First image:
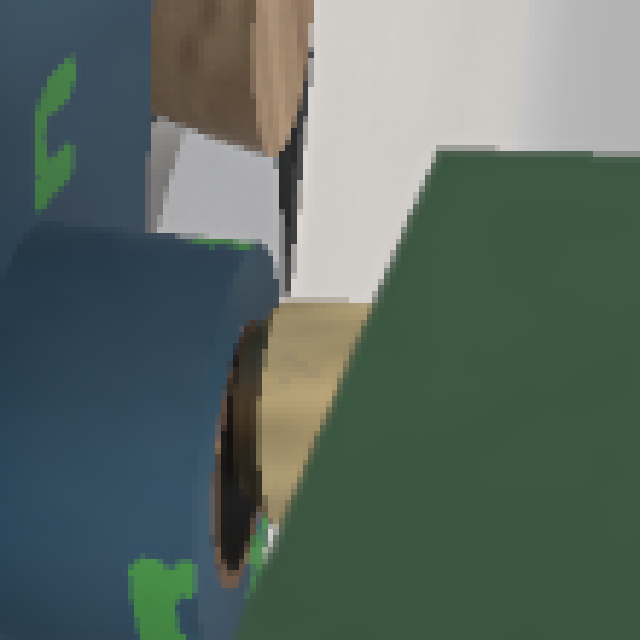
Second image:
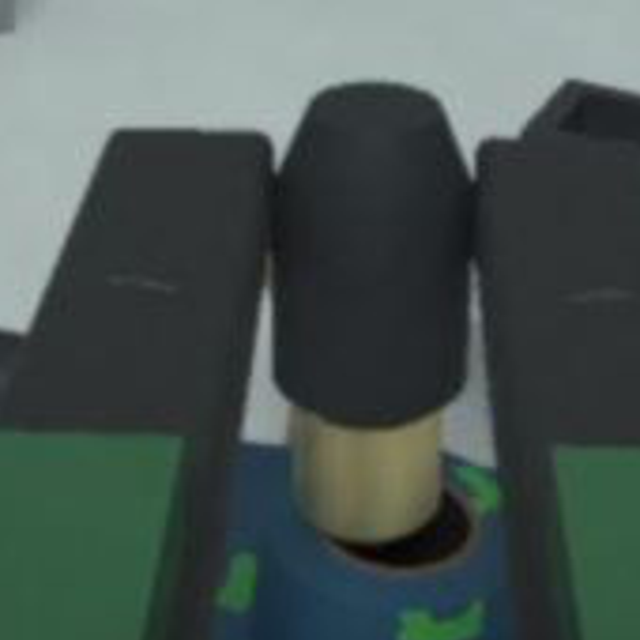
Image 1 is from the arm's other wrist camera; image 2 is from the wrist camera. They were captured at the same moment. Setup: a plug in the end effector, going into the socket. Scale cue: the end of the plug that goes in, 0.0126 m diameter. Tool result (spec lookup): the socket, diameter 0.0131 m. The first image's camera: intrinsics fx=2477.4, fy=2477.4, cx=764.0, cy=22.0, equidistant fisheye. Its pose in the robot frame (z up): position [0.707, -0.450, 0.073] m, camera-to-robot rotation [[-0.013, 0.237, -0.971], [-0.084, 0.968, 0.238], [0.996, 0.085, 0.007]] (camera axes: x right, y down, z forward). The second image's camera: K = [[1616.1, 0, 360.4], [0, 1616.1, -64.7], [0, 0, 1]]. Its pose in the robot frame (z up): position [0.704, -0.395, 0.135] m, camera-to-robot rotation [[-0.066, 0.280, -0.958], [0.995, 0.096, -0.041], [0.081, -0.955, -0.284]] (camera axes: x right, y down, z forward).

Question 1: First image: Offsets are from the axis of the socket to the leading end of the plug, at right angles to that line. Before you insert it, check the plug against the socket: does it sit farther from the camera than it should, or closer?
Closer
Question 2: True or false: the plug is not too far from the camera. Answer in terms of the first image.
True
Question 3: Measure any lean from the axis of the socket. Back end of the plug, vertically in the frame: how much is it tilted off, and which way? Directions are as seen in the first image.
3.1°, up
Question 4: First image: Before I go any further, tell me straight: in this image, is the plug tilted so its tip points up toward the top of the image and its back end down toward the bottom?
No
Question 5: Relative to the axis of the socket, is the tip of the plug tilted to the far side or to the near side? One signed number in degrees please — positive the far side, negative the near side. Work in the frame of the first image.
1.6
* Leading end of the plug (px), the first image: [249, 412]
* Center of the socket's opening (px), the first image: [241, 454]
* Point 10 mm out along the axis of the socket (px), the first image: [421, 473]
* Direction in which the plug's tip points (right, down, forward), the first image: [-1.00, -0.03, 0.01]
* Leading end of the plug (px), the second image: [365, 511]
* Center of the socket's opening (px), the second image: [395, 519]
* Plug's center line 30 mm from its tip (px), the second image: [373, 194]
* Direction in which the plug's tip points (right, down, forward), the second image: [-0.02, 0.96, 0.28]
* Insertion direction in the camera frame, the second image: [-0.08, 0.96, 0.28]
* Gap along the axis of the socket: 0.4 mm
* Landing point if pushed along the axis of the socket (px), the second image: [365, 515]
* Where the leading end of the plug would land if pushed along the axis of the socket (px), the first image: [242, 411]
